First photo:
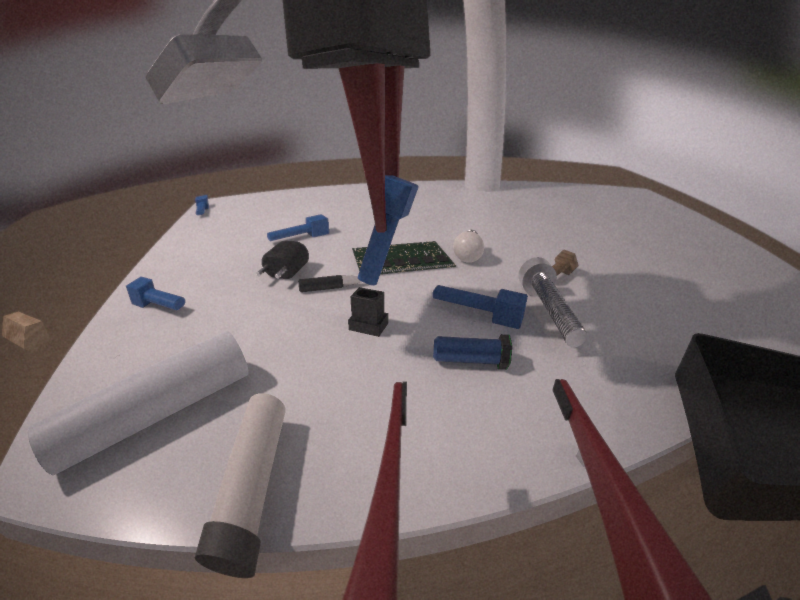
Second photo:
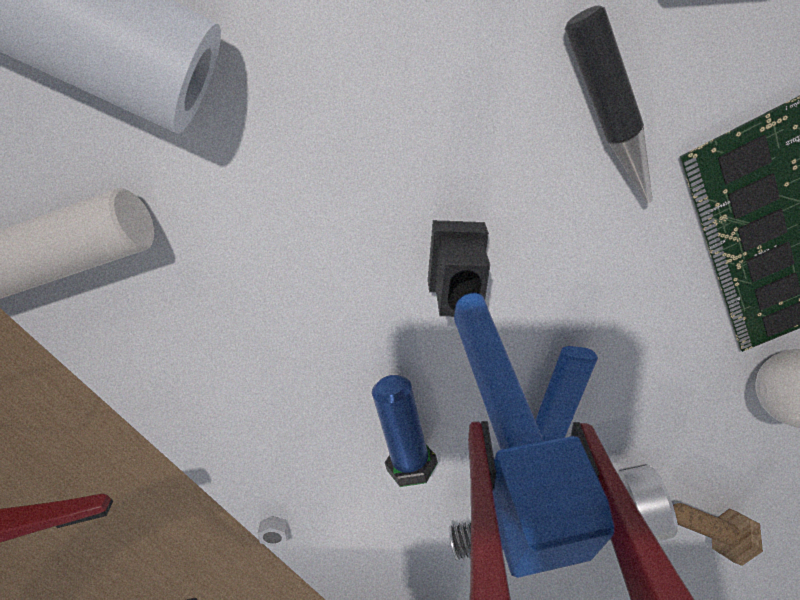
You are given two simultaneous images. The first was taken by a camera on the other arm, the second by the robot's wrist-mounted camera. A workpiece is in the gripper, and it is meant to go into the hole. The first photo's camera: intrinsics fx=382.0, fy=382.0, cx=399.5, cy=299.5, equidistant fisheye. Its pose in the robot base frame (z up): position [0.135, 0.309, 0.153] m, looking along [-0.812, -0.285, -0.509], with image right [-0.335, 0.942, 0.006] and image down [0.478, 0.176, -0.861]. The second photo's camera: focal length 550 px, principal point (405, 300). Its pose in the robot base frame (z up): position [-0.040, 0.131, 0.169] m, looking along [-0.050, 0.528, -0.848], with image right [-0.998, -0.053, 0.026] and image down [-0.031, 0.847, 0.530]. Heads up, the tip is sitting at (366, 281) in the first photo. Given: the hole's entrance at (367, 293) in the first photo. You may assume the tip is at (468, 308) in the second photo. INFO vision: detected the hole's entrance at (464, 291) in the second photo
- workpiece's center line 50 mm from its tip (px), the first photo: (391, 210)
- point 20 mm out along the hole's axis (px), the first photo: (366, 266)
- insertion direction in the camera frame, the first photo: [-0.01, 0.86, 0.51]
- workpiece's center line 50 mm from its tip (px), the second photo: (530, 468)
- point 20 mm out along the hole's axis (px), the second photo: (472, 329)
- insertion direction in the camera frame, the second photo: [-0.03, -0.53, 0.85]
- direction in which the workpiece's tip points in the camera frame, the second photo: [-0.21, -0.73, 0.65]
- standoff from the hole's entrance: 9.1 mm
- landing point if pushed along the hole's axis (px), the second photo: (464, 291)
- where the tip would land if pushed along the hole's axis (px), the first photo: (367, 293)
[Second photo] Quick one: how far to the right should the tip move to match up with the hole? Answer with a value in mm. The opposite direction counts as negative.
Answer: -0.1
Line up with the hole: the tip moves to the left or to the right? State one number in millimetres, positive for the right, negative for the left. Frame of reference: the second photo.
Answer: -0.1
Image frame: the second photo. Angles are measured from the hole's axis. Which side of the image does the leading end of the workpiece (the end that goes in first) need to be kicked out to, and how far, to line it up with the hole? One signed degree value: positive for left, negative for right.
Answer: -7°
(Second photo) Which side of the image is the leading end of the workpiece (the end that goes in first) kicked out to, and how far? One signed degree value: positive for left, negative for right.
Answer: 7°
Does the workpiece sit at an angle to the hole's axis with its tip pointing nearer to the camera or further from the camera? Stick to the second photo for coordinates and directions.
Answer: nearer
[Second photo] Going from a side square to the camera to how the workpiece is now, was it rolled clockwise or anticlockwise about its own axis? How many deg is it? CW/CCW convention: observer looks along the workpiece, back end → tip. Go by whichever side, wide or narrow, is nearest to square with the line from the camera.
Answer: clockwise, 20 deg
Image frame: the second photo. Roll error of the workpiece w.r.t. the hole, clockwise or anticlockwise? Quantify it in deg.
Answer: anticlockwise, 3 deg
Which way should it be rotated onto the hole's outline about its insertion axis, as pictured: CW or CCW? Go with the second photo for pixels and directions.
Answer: CW
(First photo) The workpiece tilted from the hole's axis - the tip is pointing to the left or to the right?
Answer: left
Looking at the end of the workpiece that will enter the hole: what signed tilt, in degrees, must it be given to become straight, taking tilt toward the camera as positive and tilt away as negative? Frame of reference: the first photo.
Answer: -4°
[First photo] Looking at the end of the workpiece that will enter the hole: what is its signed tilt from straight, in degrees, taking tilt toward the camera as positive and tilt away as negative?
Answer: 4°
